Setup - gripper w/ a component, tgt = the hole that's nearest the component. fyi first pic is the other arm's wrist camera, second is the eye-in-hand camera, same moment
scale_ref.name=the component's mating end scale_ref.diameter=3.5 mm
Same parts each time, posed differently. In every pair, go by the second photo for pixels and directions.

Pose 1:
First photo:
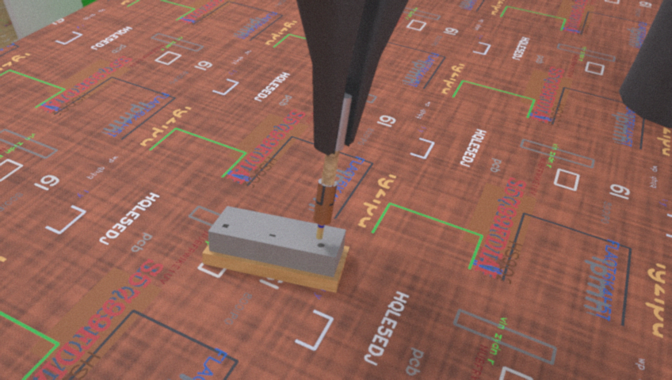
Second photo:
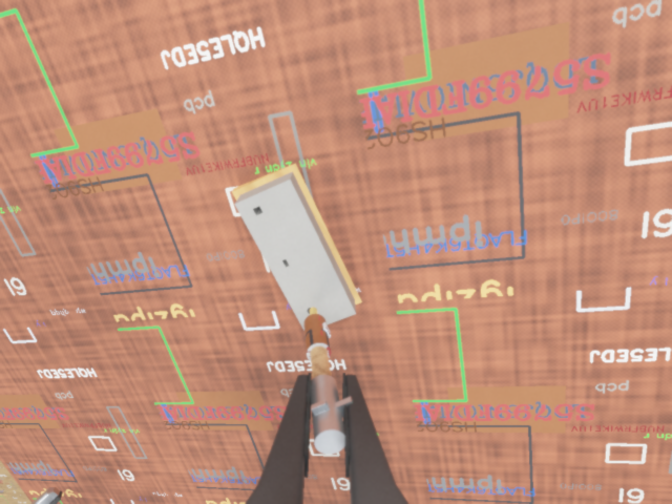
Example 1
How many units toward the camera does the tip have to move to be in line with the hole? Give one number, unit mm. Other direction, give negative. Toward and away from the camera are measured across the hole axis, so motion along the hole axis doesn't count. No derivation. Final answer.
-2.2

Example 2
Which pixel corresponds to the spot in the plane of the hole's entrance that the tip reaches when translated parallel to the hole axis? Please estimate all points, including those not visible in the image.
(313, 306)

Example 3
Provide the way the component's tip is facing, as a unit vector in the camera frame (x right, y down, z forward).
[-0.09, -0.40, 0.91]

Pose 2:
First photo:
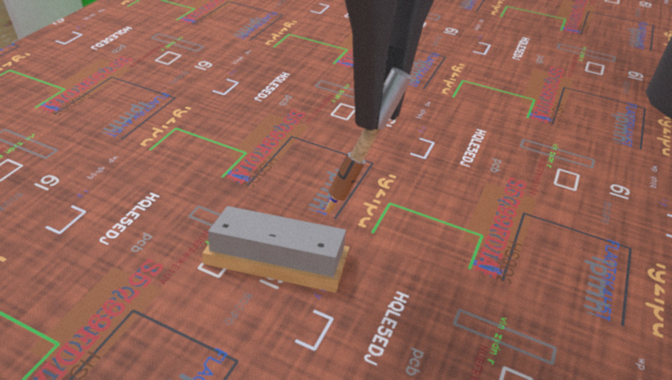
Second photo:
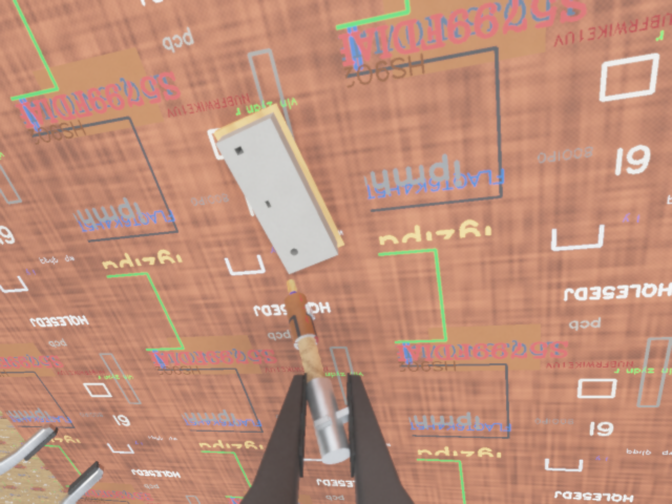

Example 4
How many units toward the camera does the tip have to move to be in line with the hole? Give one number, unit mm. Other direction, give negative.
2.9

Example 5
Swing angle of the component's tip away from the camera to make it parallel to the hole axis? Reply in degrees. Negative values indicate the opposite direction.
13

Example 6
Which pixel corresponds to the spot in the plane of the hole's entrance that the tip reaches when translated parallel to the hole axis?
(293, 257)

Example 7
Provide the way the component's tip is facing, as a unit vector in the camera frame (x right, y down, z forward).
[-0.24, -0.66, 0.71]

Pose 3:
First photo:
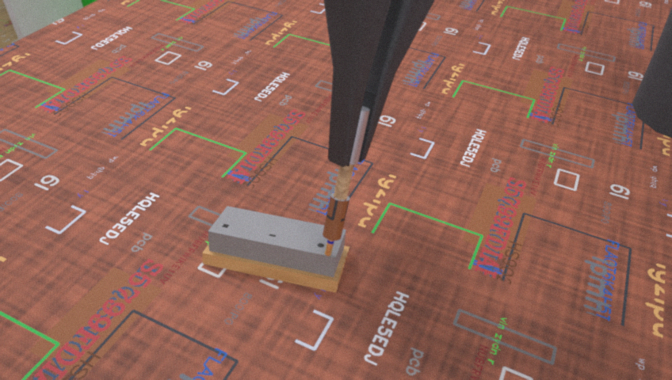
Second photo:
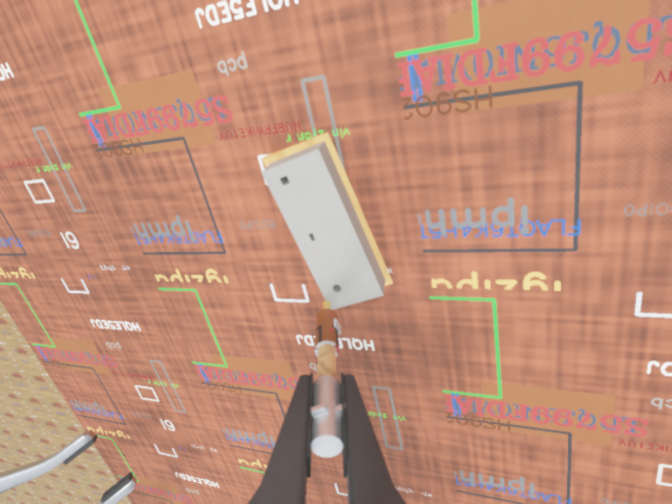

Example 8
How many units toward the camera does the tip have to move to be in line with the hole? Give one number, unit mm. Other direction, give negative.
8.8

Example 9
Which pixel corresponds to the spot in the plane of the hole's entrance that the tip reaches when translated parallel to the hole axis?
(327, 302)

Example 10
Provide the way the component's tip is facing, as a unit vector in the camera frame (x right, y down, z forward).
[0.00, -0.46, 0.89]

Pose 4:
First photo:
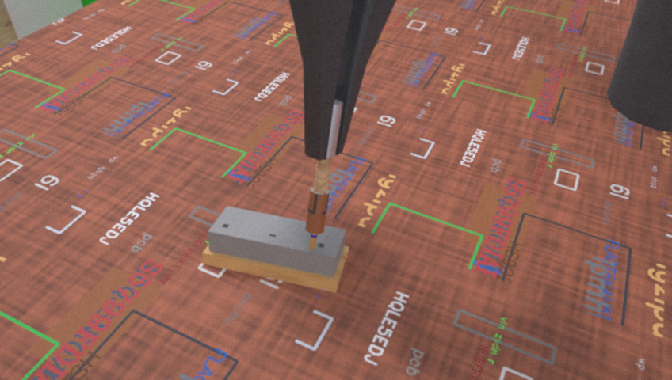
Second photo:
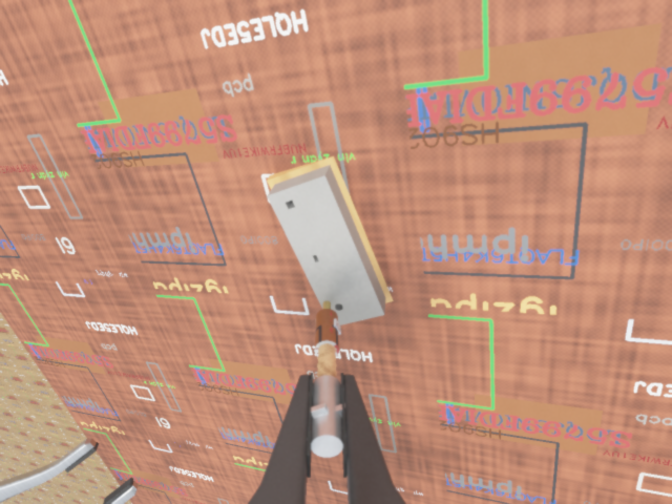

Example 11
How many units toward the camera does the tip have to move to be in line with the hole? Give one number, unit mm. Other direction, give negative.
-0.6

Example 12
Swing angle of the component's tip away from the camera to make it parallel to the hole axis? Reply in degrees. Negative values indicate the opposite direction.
-4

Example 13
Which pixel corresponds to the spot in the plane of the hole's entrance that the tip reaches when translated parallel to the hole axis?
(327, 303)

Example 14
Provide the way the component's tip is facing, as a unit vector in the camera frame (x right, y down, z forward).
[0.00, -0.46, 0.89]

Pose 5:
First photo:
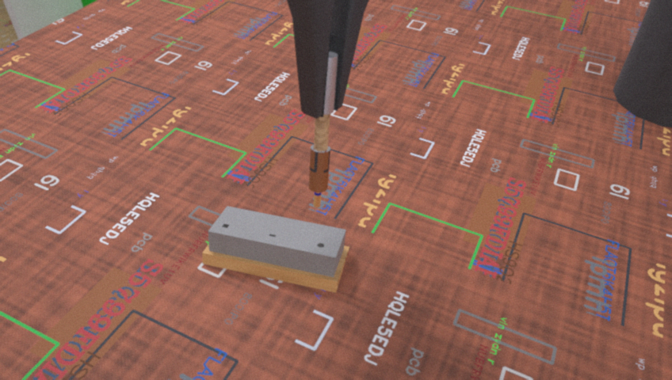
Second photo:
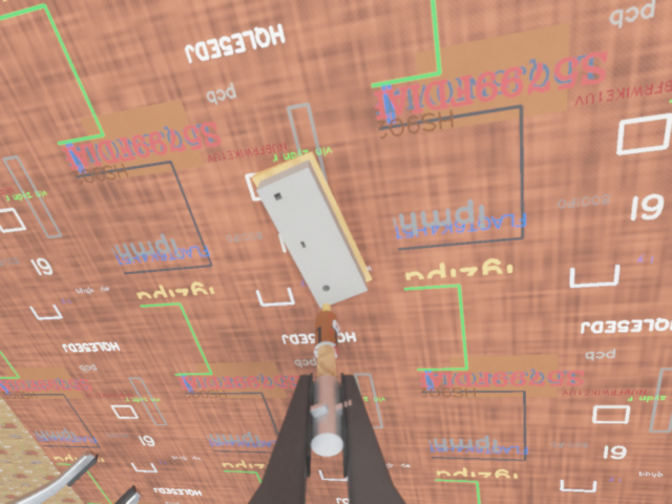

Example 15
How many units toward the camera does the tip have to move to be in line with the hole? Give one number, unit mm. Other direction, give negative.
-4.4

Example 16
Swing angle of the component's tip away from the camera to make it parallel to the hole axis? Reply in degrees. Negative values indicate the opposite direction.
-1

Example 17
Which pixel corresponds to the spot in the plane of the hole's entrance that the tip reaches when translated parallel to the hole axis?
(326, 280)

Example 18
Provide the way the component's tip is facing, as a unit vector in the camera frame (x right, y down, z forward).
[-0.01, -0.44, 0.90]

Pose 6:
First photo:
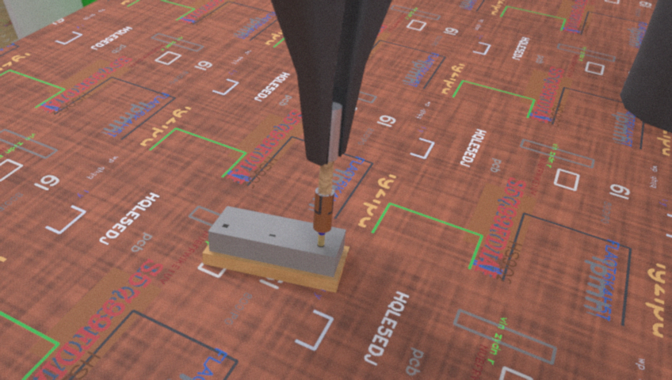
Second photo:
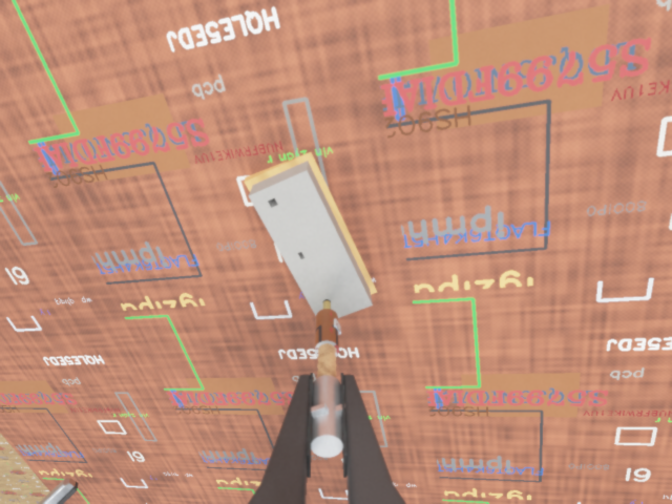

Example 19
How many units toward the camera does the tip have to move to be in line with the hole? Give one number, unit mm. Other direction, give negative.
0.0

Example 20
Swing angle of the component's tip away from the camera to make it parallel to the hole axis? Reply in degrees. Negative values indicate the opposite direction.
0

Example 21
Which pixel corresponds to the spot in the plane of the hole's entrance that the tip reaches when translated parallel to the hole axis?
(326, 302)

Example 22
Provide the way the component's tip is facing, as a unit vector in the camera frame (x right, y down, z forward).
[0.00, -0.46, 0.89]
